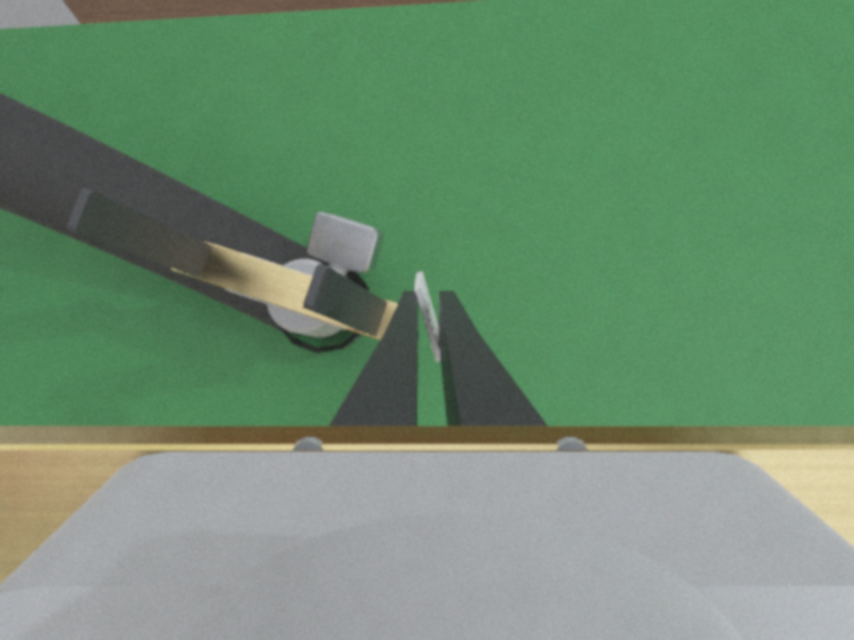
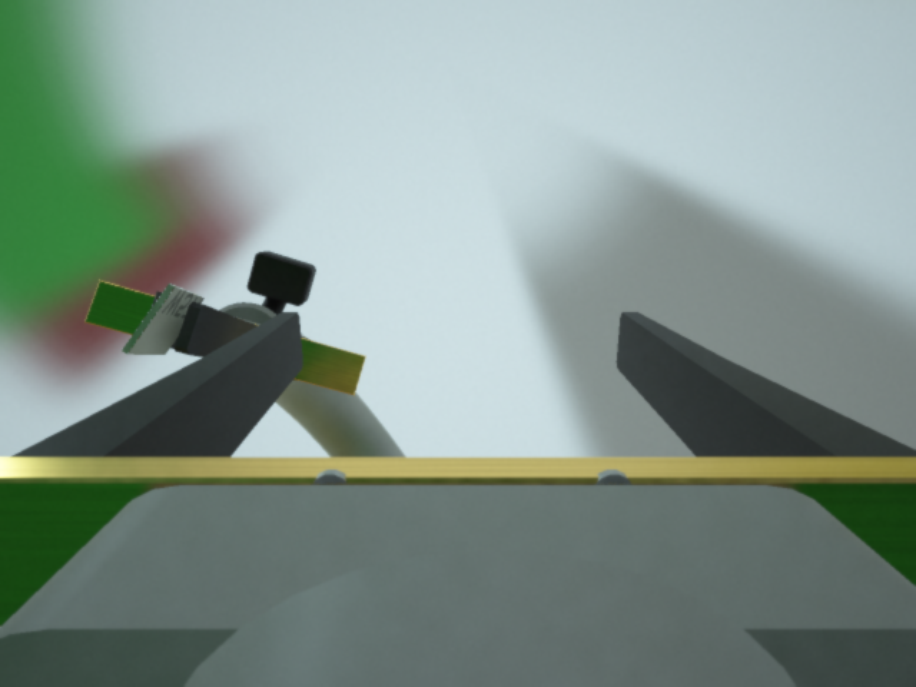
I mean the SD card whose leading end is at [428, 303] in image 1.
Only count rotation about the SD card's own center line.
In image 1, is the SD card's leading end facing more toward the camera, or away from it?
Away
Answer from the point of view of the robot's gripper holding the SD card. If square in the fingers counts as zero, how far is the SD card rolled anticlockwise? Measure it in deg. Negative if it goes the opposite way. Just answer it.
16
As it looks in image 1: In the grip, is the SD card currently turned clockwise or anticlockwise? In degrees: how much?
Anticlockwise, 16 degrees
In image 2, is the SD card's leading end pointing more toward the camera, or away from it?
Toward
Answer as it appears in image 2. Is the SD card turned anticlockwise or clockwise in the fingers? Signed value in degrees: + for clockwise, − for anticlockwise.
16
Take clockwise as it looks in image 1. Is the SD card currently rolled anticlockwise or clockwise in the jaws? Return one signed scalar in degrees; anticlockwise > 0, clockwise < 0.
16
